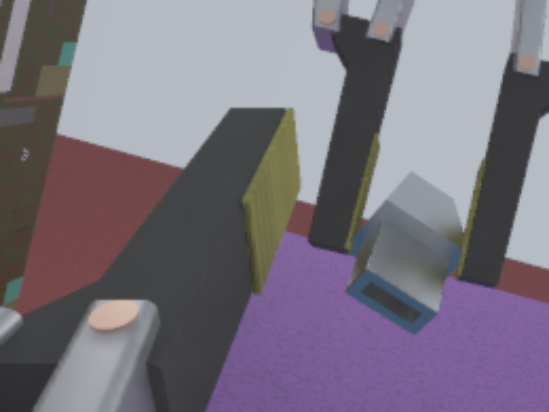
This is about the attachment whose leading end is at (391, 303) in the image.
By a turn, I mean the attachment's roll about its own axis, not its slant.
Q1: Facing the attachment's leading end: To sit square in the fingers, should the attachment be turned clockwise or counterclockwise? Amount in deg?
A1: counterclockwise, 25°

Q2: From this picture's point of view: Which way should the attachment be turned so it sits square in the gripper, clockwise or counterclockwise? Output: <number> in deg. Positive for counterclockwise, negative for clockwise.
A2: 25

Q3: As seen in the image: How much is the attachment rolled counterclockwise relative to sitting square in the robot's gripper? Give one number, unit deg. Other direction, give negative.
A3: -25

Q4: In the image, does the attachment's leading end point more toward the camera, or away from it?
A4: toward

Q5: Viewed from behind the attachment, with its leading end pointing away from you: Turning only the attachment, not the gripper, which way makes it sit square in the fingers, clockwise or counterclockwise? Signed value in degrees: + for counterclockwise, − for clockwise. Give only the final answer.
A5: -25
